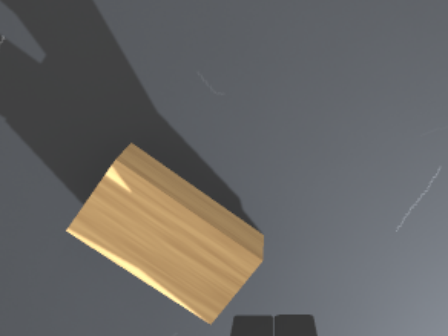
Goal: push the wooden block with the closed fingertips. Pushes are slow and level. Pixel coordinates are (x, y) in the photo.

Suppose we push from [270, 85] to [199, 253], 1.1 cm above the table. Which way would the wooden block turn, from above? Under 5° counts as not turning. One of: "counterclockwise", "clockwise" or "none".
clockwise
